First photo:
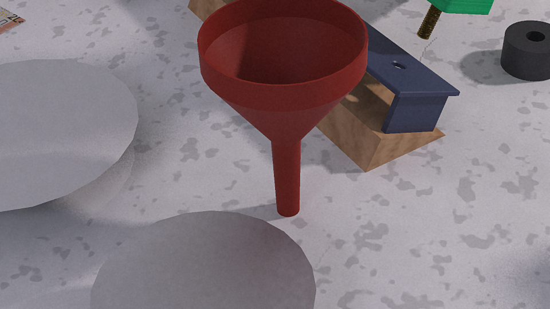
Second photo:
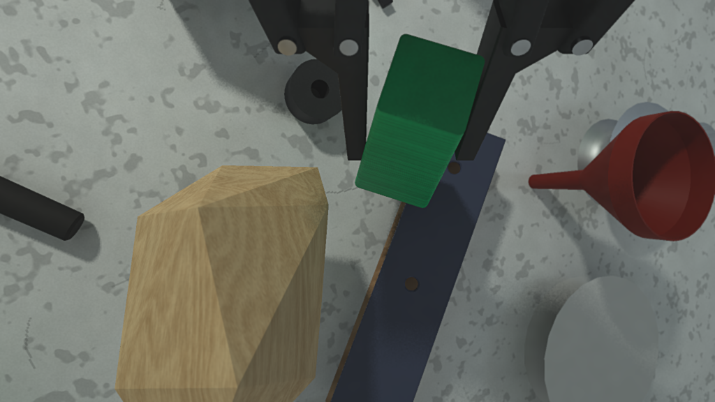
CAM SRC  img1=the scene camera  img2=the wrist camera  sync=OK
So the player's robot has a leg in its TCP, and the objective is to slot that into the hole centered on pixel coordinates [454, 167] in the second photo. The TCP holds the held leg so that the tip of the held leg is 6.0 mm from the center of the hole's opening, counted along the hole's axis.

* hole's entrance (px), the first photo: [398, 64]
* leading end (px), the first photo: [422, 36]
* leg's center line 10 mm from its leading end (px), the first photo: [432, 17]
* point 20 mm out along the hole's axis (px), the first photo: [416, 21]
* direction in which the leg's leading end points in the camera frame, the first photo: [-0.34, 0.80, 0.50]
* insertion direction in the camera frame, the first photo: [-0.29, 0.84, 0.46]
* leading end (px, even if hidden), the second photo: [395, 175]
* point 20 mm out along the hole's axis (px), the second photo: [465, 157]
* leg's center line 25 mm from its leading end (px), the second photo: [401, 159]
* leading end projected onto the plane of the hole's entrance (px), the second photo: [394, 178]
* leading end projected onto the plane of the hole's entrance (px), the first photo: [417, 48]

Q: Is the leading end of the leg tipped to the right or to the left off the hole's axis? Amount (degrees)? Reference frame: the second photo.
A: 1° left

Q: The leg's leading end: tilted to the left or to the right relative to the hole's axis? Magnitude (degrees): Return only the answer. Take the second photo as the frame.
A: 1° left

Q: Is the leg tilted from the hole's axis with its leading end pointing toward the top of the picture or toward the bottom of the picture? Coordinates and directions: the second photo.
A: down

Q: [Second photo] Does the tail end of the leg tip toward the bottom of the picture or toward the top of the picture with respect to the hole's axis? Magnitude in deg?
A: 4° up

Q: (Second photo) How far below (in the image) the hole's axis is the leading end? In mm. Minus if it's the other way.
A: 5

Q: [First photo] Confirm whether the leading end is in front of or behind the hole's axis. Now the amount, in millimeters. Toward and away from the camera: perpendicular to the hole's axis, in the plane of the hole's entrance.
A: 30 mm behind
